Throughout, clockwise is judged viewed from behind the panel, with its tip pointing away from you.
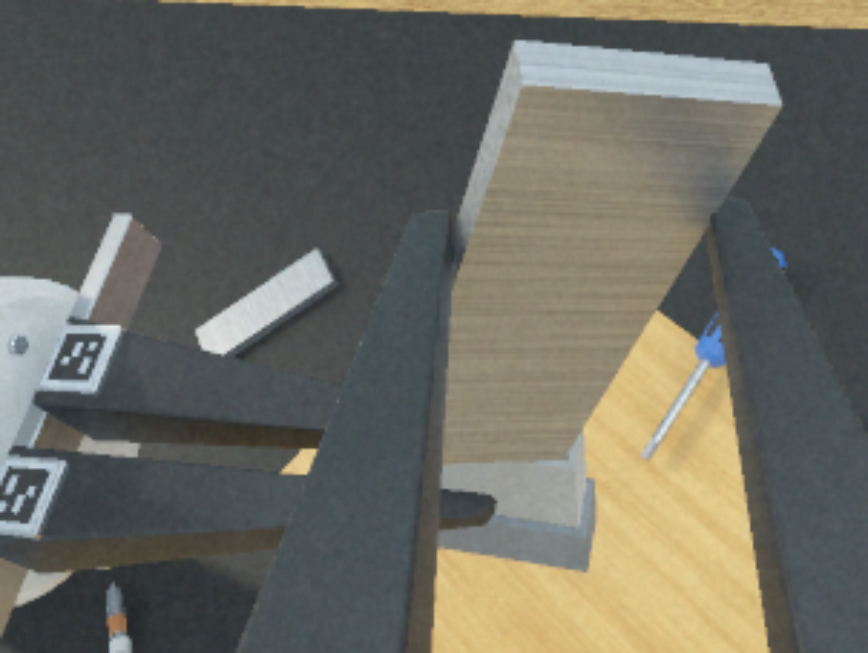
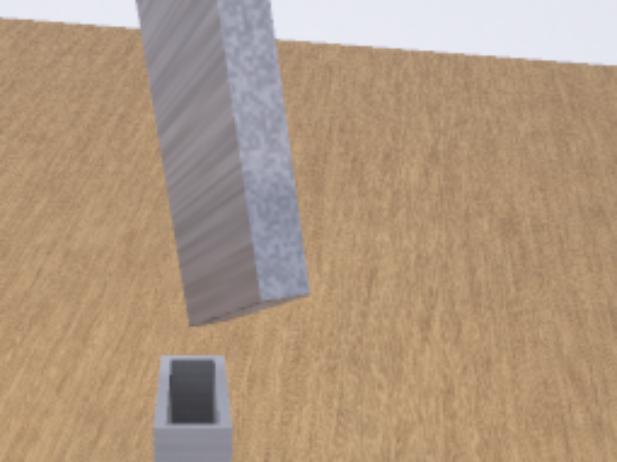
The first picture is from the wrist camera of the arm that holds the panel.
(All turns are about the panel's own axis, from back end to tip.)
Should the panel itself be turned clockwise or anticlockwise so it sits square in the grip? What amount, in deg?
8° clockwise
